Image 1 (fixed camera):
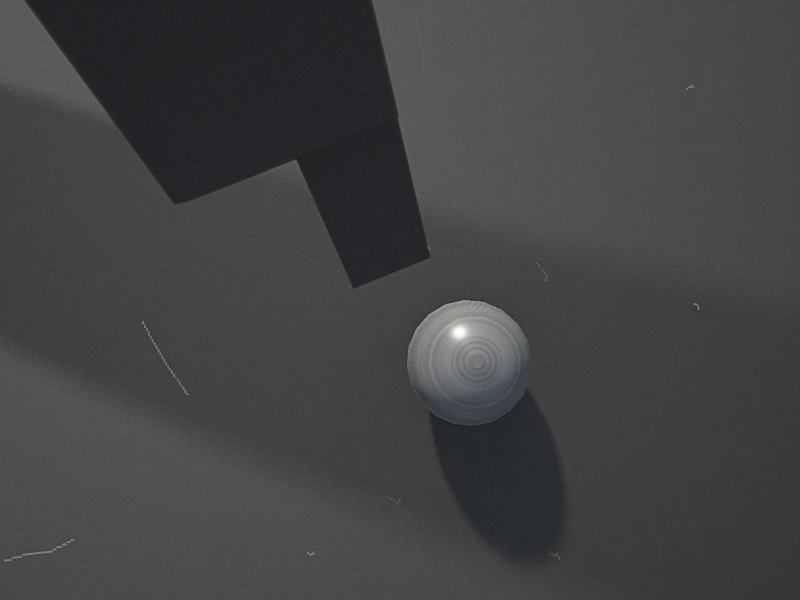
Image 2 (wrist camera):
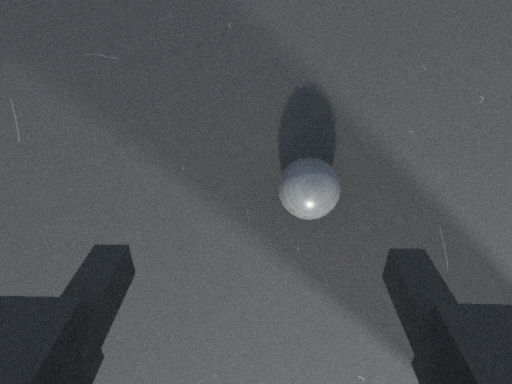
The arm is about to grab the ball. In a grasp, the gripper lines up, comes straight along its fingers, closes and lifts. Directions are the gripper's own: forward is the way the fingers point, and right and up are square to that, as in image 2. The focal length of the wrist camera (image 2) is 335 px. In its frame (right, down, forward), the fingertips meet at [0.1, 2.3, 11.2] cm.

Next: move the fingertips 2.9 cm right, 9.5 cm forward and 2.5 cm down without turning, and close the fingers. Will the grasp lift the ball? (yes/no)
yes
